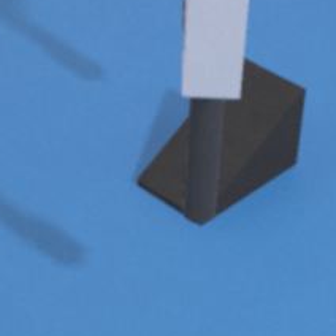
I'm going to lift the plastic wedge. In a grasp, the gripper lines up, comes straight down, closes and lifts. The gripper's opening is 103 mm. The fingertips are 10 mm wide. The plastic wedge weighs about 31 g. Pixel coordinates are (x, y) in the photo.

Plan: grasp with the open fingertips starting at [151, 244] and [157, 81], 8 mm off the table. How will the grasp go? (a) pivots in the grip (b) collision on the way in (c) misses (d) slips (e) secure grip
d
